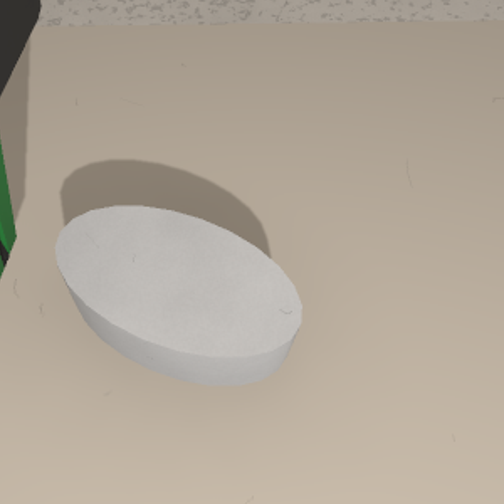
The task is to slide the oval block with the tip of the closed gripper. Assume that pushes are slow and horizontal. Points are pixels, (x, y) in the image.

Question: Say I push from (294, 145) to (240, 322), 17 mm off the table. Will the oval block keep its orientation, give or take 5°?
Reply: No.
